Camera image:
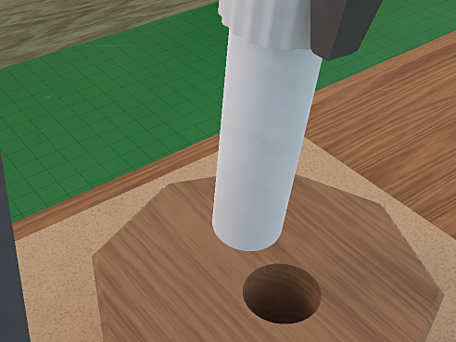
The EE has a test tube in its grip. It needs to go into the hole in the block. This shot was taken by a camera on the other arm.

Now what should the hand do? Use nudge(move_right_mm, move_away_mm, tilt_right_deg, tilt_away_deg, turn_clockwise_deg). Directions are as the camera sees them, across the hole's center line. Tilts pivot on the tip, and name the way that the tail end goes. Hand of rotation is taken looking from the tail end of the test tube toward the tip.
nudge(9.9, -5.0, -4, 6, 0)
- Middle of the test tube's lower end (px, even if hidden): (246, 226)
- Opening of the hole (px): (281, 292)
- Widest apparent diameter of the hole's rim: 79 px
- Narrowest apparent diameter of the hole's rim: 59 px
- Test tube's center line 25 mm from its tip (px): (259, 147)
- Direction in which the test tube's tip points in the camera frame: [-0.06, 0.62, 0.78]
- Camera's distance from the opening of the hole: 14.8 cm
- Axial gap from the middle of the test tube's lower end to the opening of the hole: 17 mm
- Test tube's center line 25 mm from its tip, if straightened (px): (251, 138)
